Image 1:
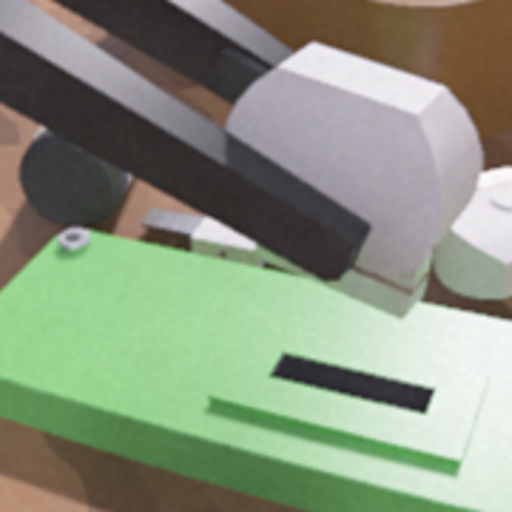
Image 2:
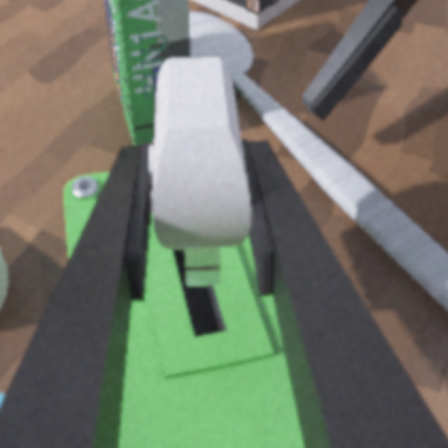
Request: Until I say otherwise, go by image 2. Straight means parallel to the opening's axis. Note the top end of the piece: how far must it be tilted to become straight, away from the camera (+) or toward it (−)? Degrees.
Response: -5.5°

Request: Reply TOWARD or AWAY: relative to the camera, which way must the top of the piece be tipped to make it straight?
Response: TOWARD

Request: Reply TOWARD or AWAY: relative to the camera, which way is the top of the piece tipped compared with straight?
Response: AWAY

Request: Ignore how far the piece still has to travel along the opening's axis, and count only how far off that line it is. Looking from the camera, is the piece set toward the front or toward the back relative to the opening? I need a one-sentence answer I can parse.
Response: It is set toward the front.

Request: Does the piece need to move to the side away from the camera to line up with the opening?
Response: Yes

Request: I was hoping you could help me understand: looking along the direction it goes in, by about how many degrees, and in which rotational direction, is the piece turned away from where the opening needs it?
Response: 10.3° clockwise

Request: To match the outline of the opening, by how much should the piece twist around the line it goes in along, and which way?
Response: Anticlockwise, 10.3°.

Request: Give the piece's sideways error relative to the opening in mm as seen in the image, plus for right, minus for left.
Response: +1.3 mm

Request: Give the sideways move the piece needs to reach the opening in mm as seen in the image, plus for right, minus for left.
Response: -1.3 mm

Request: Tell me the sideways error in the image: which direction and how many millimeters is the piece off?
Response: Right, 1.3 mm
